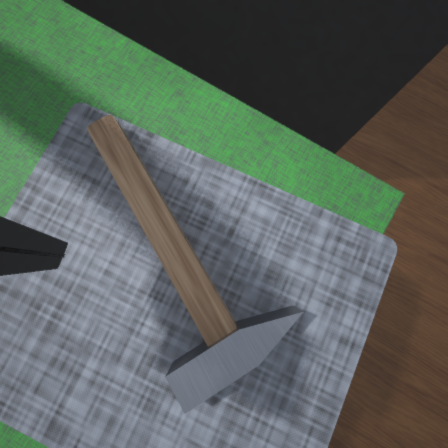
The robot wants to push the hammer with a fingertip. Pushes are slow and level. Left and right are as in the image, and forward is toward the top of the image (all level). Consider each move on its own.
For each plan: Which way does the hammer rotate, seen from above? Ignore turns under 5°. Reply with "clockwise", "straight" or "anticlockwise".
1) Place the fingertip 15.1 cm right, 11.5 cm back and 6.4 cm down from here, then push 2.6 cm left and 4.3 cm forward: anticlockwise
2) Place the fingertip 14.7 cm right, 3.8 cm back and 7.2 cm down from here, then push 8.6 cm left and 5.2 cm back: anticlockwise
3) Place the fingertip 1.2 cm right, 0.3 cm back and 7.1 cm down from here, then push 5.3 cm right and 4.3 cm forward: clockwise
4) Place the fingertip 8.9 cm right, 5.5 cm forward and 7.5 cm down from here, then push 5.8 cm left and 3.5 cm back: anticlockwise
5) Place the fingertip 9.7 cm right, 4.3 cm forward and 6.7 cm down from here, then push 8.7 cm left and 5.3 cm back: anticlockwise
